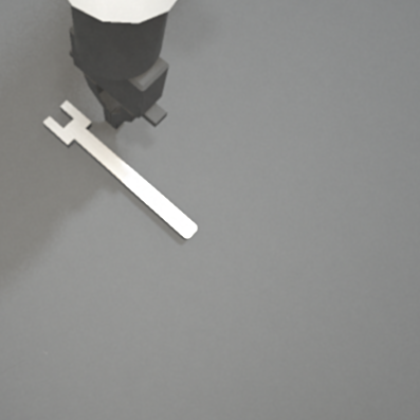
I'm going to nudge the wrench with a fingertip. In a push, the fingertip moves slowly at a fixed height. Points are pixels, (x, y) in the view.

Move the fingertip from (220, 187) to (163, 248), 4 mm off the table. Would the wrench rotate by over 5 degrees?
Yes.
